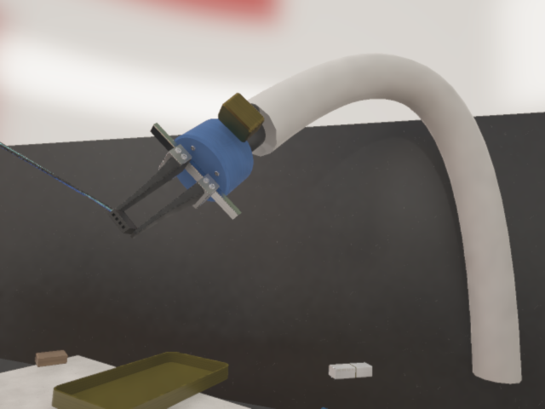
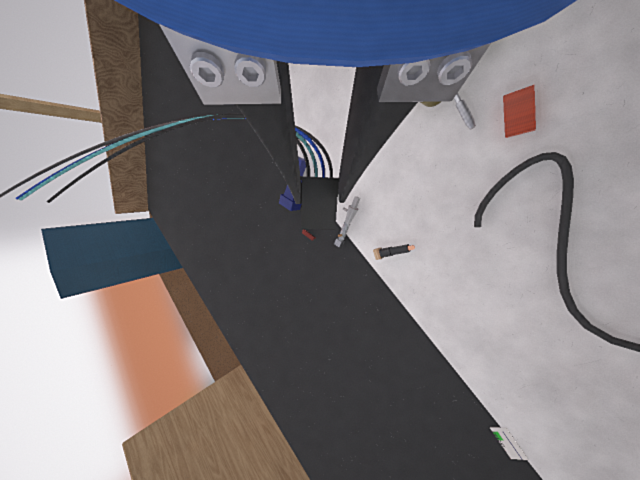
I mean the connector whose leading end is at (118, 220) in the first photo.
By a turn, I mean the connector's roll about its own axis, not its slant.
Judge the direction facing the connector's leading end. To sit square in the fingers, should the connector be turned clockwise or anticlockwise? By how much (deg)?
5 degrees anticlockwise

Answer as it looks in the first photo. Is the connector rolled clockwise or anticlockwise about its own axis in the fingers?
clockwise
